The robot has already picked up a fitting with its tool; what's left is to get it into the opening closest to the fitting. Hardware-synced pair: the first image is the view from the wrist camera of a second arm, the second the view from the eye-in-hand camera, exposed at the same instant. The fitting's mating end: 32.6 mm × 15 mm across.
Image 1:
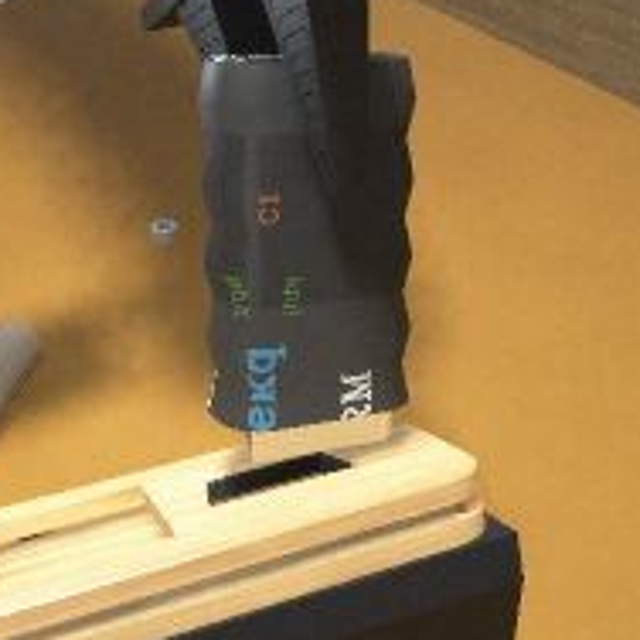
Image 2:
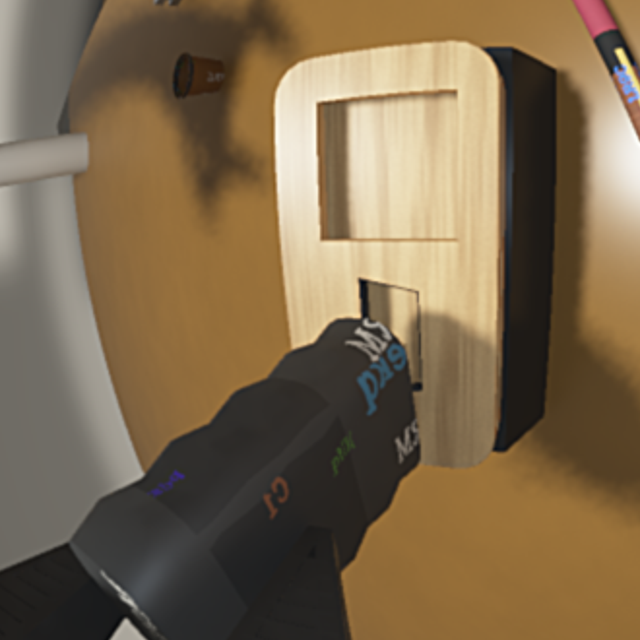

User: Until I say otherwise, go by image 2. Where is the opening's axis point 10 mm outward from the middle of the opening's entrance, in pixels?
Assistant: (377, 354)
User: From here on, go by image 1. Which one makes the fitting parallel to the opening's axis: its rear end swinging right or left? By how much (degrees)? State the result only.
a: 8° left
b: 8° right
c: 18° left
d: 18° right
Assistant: a
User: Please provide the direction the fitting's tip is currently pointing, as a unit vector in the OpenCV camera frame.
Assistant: [0.00, 0.95, 0.30]
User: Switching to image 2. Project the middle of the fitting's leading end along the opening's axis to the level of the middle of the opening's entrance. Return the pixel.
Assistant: (394, 374)
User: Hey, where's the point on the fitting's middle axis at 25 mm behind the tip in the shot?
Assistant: (337, 437)
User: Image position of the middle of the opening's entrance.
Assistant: (390, 341)
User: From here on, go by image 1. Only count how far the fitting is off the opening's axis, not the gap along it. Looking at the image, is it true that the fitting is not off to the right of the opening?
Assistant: No
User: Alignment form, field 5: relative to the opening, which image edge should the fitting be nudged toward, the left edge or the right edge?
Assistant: Left edge
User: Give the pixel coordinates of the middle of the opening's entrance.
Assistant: (273, 476)
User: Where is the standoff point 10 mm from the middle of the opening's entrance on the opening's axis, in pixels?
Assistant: (266, 433)
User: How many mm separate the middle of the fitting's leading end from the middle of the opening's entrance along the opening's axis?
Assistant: 6.0 mm
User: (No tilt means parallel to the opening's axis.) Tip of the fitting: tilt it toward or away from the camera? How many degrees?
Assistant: Toward, 7°
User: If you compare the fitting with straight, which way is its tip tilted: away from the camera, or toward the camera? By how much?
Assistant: Away from the camera, 7 degrees
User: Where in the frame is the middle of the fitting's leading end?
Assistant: (309, 439)
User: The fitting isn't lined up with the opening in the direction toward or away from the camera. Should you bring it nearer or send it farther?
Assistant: Nearer
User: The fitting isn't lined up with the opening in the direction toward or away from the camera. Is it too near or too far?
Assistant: Too far
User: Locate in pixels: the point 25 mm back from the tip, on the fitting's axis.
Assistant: (309, 334)
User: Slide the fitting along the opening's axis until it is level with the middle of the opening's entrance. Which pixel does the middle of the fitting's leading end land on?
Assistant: (313, 464)
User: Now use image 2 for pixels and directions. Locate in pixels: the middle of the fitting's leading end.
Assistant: (387, 383)
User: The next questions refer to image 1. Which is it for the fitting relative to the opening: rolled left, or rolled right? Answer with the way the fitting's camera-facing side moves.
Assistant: Right
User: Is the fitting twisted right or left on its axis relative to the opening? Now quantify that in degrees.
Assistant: 2° right
